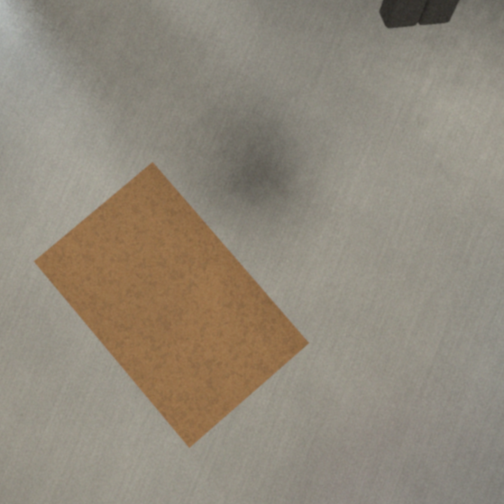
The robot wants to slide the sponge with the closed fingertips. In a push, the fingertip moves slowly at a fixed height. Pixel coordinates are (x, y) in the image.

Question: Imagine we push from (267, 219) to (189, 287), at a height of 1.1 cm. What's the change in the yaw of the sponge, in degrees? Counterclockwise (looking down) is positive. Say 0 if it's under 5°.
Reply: 0
